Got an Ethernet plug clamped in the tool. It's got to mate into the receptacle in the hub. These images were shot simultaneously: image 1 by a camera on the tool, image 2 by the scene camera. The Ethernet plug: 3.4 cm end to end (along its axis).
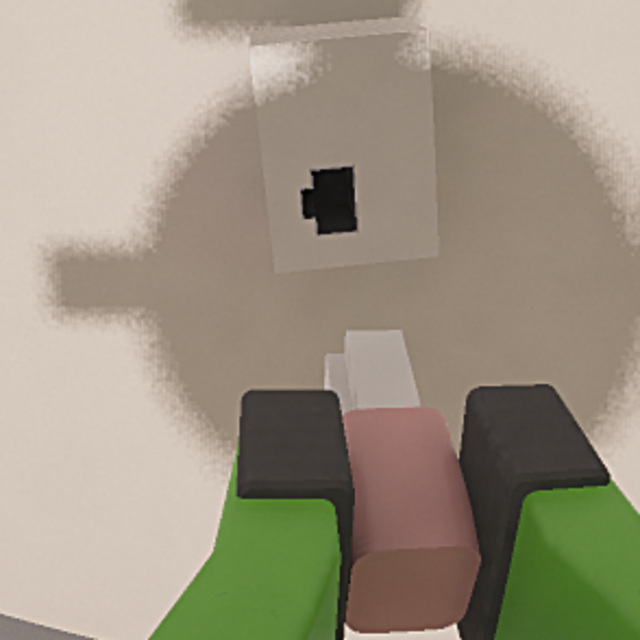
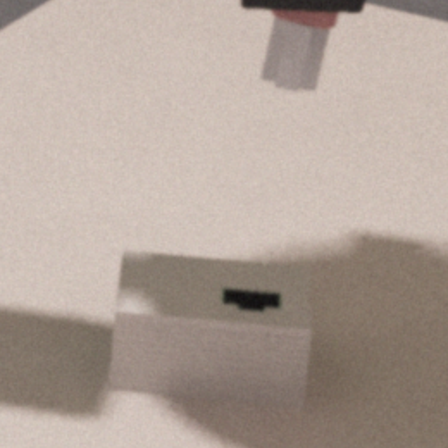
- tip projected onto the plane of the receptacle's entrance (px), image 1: (335, 218)
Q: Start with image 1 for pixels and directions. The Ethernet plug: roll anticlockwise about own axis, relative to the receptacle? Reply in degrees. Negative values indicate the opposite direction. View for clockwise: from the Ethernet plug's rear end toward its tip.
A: -6
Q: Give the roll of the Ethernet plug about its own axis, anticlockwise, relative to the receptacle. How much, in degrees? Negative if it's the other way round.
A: -6
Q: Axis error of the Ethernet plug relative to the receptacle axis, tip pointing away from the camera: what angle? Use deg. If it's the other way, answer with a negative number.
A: -6
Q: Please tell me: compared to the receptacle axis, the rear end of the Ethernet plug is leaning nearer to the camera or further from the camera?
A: further
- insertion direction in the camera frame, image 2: [-0.04, 0.92, 0.40]
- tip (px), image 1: (369, 368)
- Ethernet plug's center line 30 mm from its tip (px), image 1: (405, 559)
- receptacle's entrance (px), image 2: (251, 298)
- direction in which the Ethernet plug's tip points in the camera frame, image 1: [-0.02, -0.50, 0.87]
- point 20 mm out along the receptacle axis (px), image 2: (260, 215)
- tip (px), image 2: (289, 80)
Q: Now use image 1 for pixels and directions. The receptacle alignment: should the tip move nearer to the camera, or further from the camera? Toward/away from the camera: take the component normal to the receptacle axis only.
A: nearer
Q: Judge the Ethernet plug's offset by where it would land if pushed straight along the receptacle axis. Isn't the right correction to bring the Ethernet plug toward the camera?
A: Yes
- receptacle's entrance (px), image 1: (334, 201)
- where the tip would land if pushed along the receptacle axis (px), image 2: (266, 300)
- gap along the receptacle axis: 51.4 mm
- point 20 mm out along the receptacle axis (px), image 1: (345, 244)
